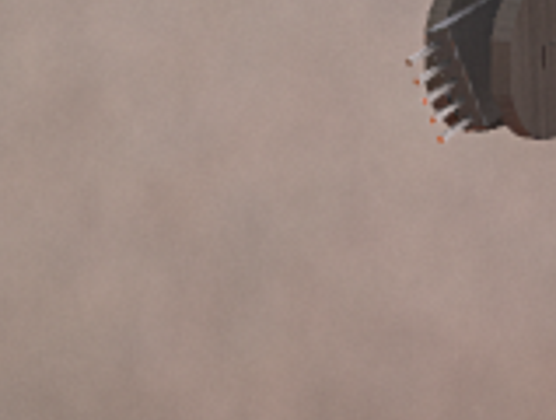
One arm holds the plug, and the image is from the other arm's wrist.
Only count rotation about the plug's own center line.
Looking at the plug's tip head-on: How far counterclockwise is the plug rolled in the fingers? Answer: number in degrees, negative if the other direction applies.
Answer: +19

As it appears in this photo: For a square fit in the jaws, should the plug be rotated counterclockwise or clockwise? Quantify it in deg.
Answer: clockwise, 19°

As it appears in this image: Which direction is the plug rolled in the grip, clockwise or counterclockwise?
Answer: counterclockwise
